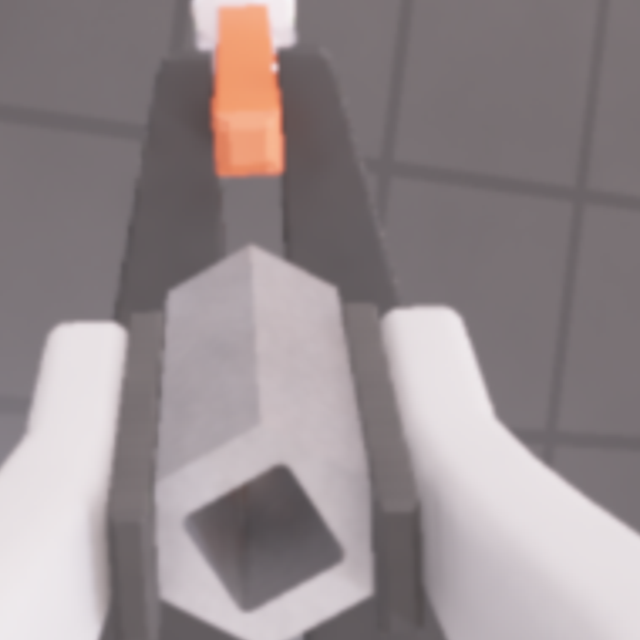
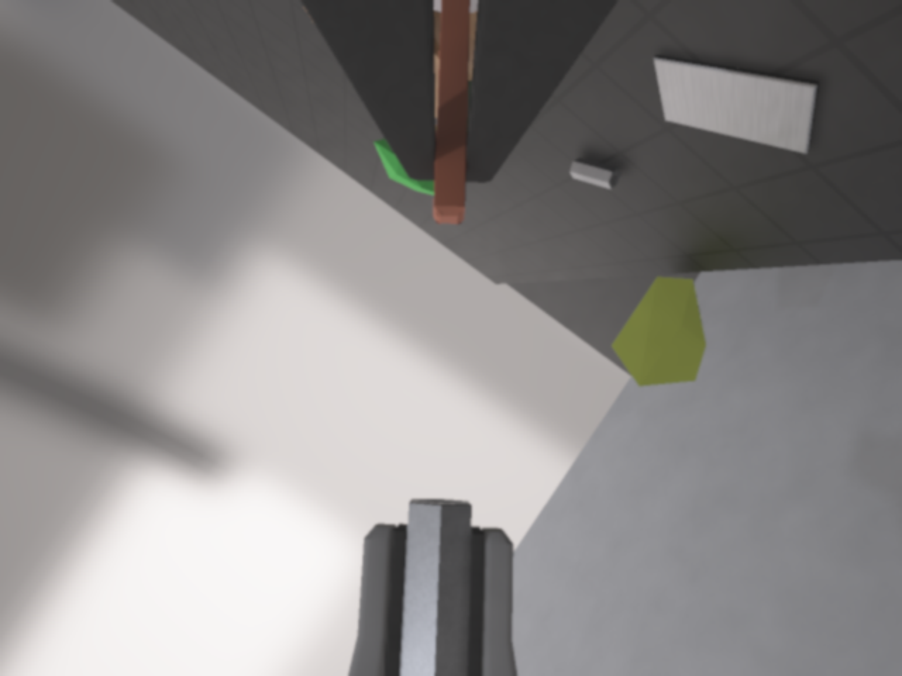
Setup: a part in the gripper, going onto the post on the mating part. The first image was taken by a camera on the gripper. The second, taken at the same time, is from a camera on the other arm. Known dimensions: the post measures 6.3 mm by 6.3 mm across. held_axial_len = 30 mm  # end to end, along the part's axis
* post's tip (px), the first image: (248, 146)
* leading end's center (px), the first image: (253, 334)
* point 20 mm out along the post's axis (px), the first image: (250, 209)
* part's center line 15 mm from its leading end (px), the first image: (257, 424)
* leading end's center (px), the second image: (440, 501)
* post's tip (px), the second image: (448, 219)
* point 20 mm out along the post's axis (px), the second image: (445, 315)
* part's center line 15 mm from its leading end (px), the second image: (436, 586)
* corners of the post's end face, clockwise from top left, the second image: (436, 213), (462, 214), (461, 225), (436, 224)
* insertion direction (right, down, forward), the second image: [0.03, -0.98, 0.20]
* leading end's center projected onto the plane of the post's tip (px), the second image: (448, 224)
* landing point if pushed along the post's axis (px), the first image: (246, 124)

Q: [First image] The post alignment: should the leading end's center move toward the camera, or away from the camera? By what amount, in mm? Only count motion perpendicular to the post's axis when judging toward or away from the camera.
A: away, 2 mm

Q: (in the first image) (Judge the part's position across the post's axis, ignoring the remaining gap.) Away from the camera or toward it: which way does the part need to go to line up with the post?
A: away

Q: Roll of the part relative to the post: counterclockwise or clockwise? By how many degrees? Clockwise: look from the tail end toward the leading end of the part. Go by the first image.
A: counterclockwise, 29 deg

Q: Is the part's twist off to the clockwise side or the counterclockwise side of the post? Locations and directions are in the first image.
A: counterclockwise

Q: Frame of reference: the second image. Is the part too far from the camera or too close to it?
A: Too far from the camera, by 2 mm.
